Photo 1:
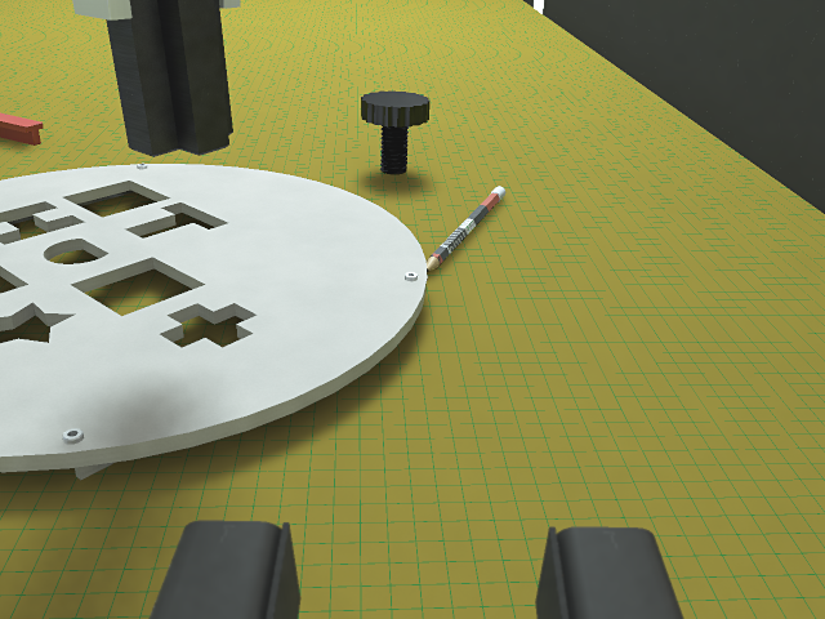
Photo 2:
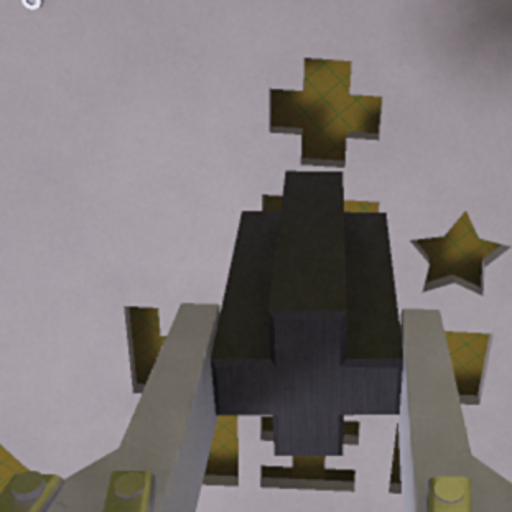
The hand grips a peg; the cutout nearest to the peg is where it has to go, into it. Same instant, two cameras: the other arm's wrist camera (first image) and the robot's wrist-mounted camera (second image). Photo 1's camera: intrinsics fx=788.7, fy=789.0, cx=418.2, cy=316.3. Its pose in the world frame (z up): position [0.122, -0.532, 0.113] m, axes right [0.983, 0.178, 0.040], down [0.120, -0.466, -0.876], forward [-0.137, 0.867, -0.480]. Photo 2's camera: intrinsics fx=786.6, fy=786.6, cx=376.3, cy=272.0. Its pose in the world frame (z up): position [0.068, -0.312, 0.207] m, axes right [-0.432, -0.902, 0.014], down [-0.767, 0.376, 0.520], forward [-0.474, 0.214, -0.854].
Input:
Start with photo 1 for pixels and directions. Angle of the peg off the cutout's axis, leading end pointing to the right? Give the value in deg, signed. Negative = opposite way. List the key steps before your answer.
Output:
Leading end at (183, 142)
50 mm back along its center line: (163, 2)
If it were straight, that would be at (168, 2)
The difference has a component of 5.2 px to the left
At about 2.98 px/mm, that's 5.2 / 2.98 = 1.7 mm
Its back end leans asin(1.7 / 50) = 2° that way, so its leading end points to the right
Final answer: 2
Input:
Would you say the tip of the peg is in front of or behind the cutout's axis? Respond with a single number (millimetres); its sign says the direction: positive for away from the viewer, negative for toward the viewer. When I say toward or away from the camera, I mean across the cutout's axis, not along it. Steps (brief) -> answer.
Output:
Photo 1: leading end at (183, 142), cutout at (209, 324)
Photo 2: leading end at (314, 233), cutout at (325, 114)
Let g be the gap along the axis, d the offset away from photo 1's camera, and s the offset to the right in photo 1
s ≈ -3.0 mm
In photo 1 it looks 70.0 mm out along the axis: 0.88 g + 0.48 d = 70.0
In photo 2 it looks 31.1 mm out along the axis: 0.35 g + 0.82 d - 0.46 s = 31.1
Solving: g = 77.9 mm, d = 3.0 mm
Final answer: 3.0
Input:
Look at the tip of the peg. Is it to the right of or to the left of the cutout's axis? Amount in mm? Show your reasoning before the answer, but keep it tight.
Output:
Leading end at (183, 142), cutout at (209, 324)
Gap along the axis ≈ 78.0 mm
Pushed straight in, it lands at (201, 321)
Its miss has a component of 7.2 px to the left
Scale that way ≈ 2.42 px/mm
Offset = 7.2 / 2.42 = 3.0 mm
Final answer: left, 3.0 mm
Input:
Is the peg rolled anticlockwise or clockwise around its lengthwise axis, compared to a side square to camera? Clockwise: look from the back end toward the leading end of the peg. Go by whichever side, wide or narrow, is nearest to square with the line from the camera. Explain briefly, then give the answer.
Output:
Across its leading end, its midline runs from (143, 153) to (219, 132)
Square to the camera, that would run from (134, 146) to (229, 138)
So it's rolled about 35° anticlockwise
Final answer: anticlockwise
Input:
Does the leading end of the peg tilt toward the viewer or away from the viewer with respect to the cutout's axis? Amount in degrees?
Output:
0°
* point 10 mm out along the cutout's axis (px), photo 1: (207, 303)
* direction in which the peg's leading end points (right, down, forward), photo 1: [-0.01, 0.87, 0.50]
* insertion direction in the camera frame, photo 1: [-0.04, 0.88, 0.48]
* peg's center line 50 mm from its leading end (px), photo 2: (309, 349)
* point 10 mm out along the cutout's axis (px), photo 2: (324, 125)
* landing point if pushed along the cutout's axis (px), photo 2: (326, 127)
